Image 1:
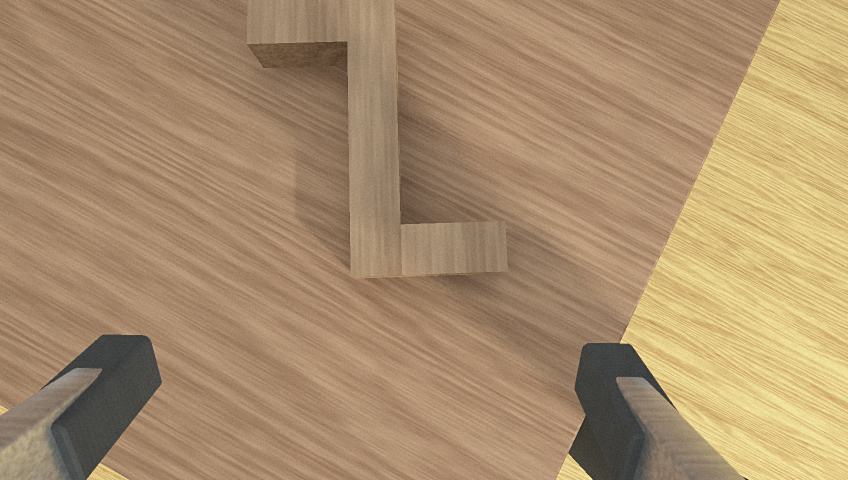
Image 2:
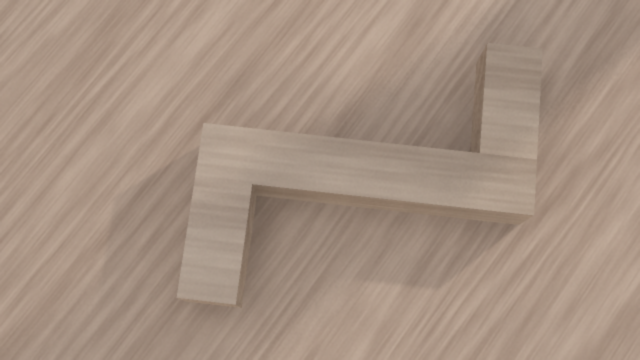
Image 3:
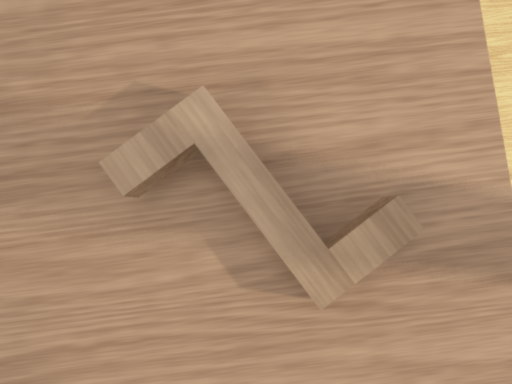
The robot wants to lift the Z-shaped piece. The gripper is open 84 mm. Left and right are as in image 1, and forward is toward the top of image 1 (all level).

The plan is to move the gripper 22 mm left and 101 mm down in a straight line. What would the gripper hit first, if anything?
Nothing
